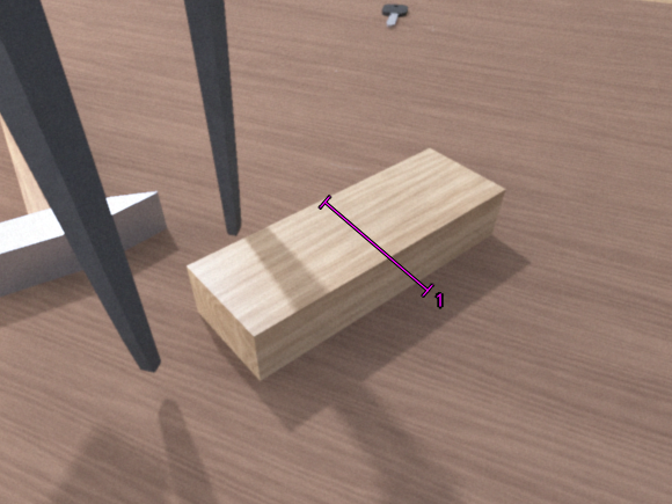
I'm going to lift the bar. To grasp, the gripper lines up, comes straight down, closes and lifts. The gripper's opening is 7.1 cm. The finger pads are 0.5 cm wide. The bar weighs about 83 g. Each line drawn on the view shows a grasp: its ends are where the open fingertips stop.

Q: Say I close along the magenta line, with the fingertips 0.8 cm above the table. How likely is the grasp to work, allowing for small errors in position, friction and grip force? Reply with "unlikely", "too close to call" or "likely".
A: likely
